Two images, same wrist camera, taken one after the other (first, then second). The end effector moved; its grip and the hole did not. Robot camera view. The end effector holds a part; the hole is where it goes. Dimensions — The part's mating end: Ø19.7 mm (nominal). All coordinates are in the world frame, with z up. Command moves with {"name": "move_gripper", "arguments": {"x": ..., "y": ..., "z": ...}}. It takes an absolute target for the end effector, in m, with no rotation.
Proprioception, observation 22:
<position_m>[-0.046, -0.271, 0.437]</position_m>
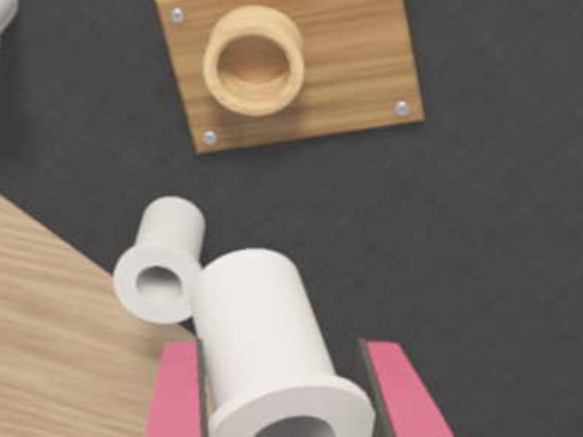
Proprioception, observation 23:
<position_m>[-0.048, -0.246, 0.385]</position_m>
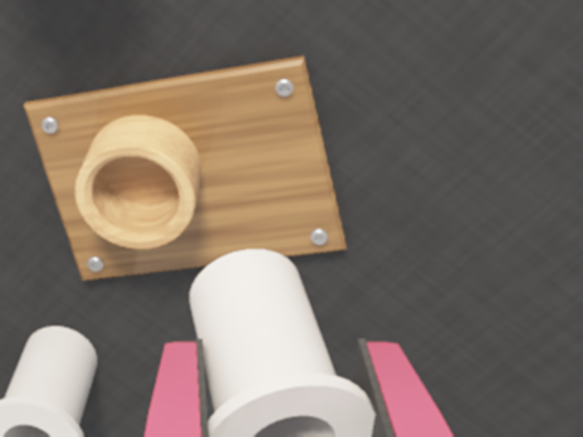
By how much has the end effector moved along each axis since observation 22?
[-0.002, 0.025, -0.052]
